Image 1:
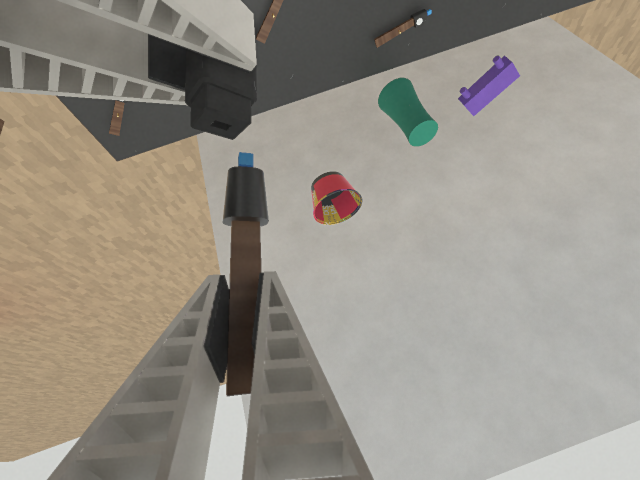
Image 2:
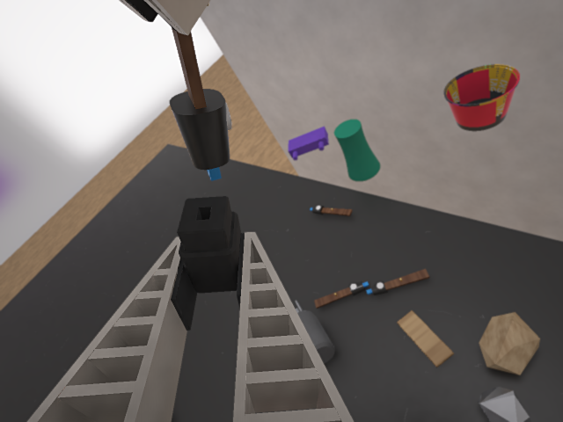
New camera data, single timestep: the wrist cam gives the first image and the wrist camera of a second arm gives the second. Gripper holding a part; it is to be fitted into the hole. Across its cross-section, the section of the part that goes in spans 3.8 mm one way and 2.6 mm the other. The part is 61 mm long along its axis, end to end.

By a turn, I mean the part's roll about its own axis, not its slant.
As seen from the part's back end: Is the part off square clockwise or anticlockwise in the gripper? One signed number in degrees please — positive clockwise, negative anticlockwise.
19

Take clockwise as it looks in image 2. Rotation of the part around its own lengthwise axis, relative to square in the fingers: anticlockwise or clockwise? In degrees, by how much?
Clockwise, 19 deg

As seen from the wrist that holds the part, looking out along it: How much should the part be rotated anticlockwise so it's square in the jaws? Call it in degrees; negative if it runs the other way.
19

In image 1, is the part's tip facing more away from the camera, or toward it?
Away

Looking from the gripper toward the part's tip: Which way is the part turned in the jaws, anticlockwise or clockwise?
Clockwise
